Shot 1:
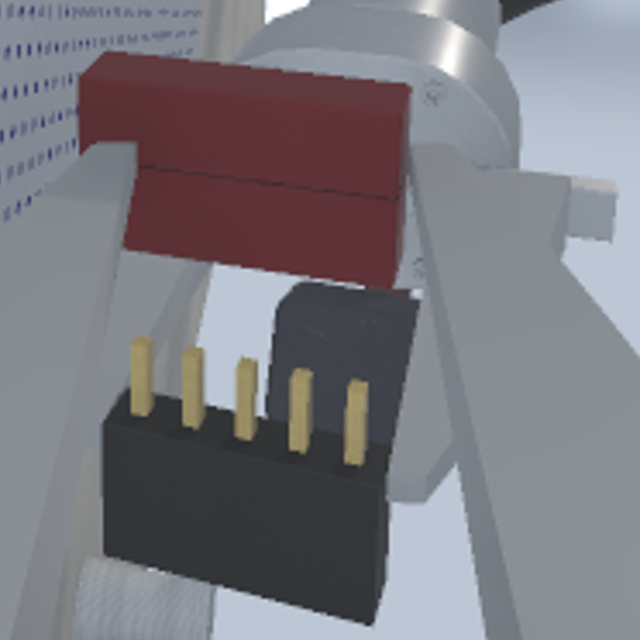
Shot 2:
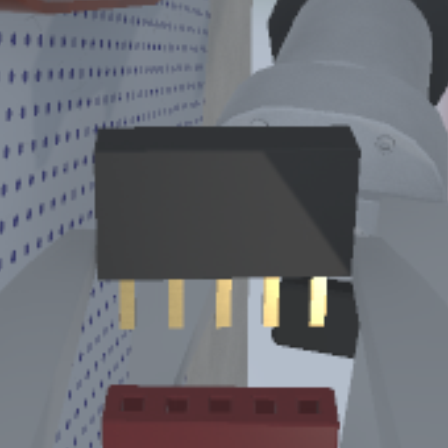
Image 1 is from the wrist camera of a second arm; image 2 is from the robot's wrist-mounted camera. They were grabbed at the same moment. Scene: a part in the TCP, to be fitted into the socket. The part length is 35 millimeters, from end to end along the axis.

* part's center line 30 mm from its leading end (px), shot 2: (226, 163)
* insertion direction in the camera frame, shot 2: [-0.02, 0.94, 0.33]
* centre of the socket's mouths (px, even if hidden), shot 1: (241, 248)
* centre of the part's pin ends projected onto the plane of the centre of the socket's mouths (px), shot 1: (249, 233)
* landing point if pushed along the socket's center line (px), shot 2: (220, 419)
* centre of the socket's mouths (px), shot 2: (221, 403)
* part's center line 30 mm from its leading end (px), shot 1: (244, 542)
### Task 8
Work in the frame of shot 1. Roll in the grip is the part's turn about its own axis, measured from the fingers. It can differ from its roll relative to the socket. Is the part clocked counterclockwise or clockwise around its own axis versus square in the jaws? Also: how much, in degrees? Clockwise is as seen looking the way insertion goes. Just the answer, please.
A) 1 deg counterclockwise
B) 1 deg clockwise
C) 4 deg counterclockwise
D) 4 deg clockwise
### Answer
C
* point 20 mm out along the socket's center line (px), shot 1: (239, 379)
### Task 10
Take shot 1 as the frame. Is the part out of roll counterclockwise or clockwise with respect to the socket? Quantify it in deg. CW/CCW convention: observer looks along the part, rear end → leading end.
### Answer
counterclockwise, 4 deg
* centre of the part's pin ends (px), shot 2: (222, 323)
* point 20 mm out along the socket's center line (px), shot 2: (223, 309)
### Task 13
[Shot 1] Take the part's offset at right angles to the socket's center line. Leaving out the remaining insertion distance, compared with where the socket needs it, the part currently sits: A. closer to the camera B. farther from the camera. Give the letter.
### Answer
B
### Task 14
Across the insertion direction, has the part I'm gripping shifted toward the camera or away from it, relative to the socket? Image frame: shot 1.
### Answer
It has shifted away from the camera.
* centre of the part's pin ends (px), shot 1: (247, 363)
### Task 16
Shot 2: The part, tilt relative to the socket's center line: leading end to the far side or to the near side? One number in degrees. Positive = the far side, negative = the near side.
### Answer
0
